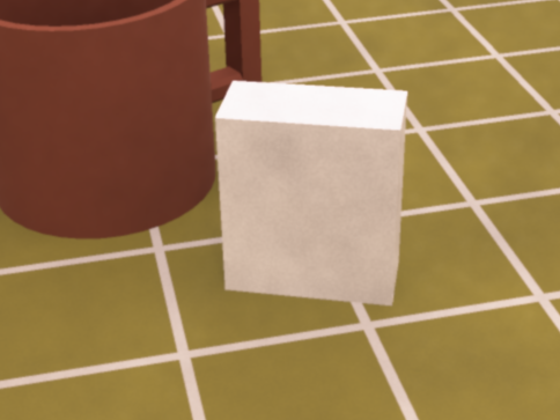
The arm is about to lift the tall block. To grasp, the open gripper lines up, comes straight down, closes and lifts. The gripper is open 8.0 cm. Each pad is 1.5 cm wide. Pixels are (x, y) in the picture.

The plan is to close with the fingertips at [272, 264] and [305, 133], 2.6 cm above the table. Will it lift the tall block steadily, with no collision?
Yes.
